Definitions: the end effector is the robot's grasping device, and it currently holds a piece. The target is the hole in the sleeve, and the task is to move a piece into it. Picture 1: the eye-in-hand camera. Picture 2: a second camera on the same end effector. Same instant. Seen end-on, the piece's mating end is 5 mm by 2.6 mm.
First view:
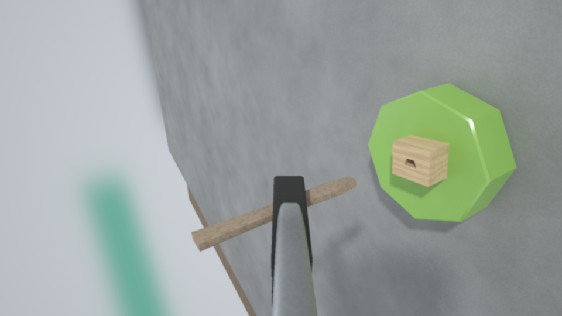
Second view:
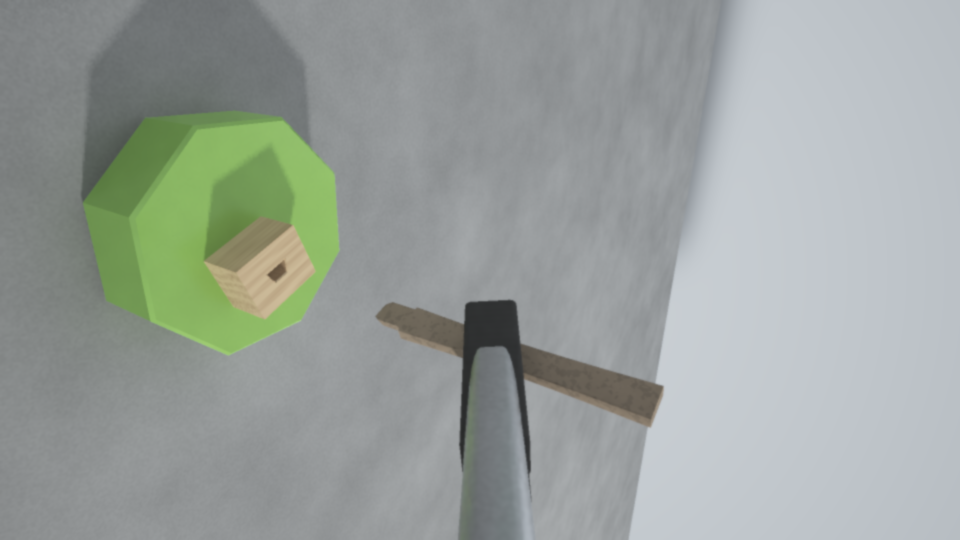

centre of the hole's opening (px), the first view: (409, 163)
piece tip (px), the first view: (352, 180)
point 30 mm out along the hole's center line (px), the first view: (348, 188)
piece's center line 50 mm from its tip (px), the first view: (208, 236)
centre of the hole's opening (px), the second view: (279, 272)
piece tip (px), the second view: (381, 313)
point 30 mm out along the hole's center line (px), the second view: (386, 307)
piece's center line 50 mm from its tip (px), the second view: (634, 398)
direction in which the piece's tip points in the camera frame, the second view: [-0.86, -0.22, 0.47]
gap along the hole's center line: 28.2 mm
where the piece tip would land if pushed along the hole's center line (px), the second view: (282, 279)
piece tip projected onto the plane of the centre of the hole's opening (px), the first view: (410, 157)
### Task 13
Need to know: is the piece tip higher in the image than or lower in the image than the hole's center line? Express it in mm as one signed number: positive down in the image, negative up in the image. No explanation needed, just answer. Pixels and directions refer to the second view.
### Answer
1.4
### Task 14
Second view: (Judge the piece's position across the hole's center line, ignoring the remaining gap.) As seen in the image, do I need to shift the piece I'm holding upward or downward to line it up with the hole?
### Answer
upward
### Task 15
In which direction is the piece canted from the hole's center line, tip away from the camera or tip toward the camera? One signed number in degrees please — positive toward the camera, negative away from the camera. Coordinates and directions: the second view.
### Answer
0
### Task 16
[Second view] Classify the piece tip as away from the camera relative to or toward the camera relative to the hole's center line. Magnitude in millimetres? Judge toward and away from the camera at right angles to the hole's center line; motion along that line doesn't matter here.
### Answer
away, 1.7 mm
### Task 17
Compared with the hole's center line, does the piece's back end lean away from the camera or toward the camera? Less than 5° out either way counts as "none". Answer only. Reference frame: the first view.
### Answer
none
